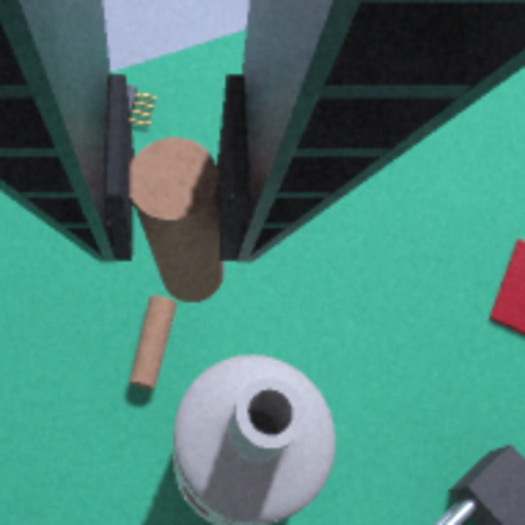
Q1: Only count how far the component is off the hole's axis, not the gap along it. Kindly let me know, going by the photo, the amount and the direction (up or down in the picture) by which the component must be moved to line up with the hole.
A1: Down, 11.5 mm
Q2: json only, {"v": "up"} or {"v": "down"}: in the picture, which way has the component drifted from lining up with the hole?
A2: {"v": "up"}
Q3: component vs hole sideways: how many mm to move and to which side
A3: 22.7 mm, right
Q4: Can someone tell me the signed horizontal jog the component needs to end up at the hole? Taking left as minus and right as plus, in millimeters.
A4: +22.7 mm
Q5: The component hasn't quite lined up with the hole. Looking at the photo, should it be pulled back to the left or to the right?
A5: It should be pulled back to the right.
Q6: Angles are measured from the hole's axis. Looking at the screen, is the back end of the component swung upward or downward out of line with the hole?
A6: upward
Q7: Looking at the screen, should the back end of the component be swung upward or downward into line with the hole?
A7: downward
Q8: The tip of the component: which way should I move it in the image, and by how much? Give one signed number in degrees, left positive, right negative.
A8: 5°
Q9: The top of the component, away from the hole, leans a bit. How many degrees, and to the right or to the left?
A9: 5° to the left
